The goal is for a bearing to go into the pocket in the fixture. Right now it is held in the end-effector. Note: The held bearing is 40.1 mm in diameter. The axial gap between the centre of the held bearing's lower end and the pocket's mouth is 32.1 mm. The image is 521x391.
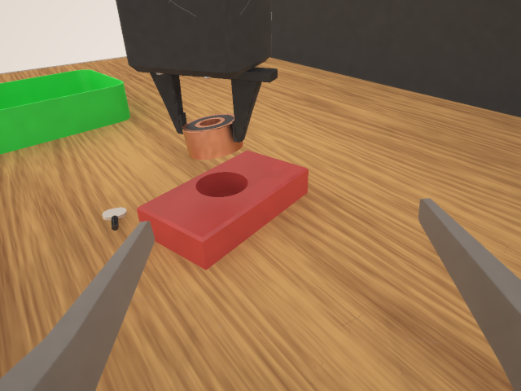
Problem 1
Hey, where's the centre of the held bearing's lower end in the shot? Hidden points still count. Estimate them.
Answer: (216, 148)

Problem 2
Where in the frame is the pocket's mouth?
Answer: (221, 183)

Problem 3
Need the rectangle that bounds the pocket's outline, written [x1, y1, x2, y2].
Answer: [195, 172, 248, 197]

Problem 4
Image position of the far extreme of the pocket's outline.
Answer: (220, 172)

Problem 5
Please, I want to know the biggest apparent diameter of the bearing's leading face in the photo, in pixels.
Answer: 55 px

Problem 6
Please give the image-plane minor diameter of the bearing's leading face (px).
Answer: 18 px

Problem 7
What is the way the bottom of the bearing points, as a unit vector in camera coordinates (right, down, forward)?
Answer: [0.16, 0.88, 0.45]

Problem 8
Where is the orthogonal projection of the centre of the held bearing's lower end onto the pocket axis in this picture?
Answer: (218, 145)

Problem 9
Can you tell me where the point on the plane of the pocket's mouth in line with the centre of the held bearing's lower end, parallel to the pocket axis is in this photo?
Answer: (219, 187)

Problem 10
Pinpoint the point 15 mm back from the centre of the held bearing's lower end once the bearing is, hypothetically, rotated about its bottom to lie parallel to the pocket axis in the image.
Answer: (214, 129)

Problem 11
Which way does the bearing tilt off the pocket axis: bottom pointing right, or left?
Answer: Right

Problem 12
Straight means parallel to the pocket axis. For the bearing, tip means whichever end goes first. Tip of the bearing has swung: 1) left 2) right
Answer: 2

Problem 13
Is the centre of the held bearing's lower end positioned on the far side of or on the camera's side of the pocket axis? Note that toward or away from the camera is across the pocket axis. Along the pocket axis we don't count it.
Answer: Camera's side

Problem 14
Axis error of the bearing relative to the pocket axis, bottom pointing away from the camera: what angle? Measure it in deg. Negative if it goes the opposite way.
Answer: -4.2

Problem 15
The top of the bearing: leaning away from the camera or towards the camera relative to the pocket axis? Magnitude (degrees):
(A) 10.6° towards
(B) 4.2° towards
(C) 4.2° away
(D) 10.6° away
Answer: C

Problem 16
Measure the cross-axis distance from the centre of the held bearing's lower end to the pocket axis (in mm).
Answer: 5.3 mm
